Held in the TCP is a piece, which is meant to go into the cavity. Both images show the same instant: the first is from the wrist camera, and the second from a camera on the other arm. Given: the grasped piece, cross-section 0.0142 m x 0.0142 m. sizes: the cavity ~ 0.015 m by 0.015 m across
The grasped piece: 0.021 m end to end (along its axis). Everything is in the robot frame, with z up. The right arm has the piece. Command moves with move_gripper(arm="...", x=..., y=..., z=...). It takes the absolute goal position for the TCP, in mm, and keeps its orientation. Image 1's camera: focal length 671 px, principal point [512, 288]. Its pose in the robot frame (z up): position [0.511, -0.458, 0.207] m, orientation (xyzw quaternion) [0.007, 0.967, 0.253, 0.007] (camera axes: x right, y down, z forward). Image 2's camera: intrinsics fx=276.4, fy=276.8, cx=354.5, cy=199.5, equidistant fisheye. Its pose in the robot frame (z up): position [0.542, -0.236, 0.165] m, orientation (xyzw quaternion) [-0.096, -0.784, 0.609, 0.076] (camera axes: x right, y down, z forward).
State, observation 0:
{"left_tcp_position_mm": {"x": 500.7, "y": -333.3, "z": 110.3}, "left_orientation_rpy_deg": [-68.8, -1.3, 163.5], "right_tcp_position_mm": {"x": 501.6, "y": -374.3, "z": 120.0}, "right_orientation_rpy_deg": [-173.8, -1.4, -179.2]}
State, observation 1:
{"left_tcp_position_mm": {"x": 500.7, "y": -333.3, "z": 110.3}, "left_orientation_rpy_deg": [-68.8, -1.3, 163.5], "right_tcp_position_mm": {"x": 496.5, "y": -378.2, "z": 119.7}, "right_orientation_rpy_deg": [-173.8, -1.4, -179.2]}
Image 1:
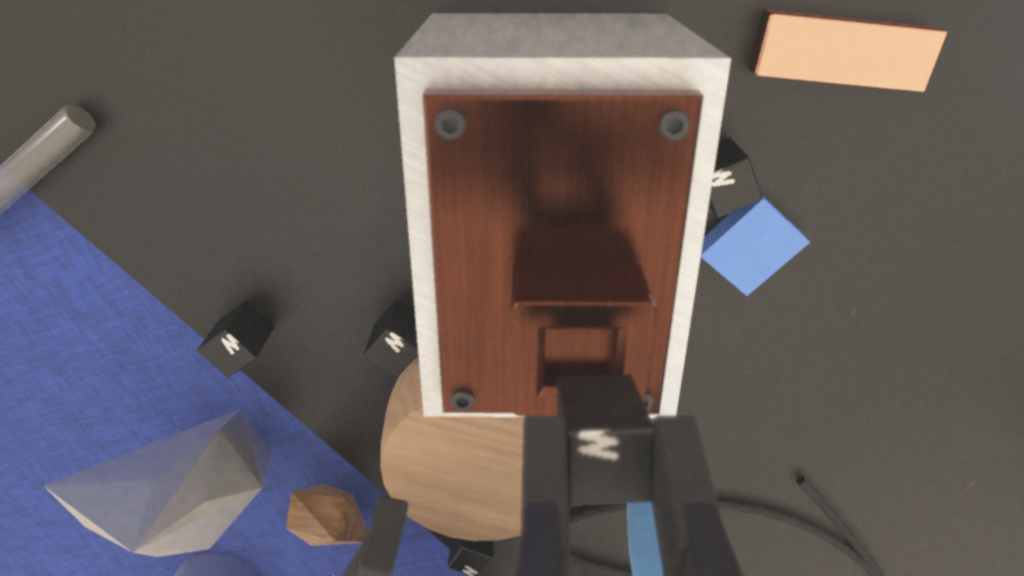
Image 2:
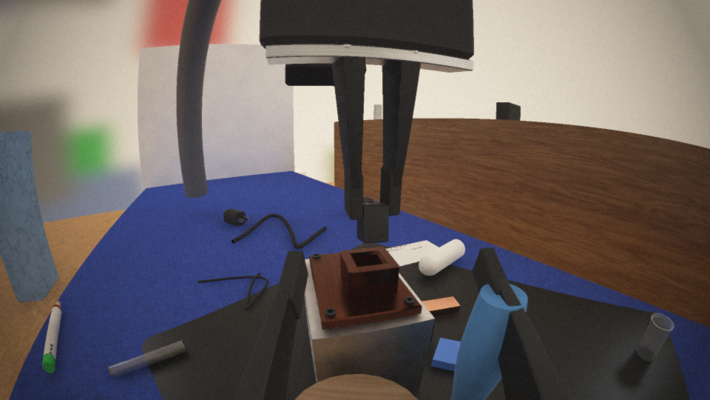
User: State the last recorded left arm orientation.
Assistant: [-68.8, -1.3, 163.5]
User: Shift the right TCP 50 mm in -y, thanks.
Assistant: move_gripper(arm="right", x=496.5, y=-428.2, z=119.7)
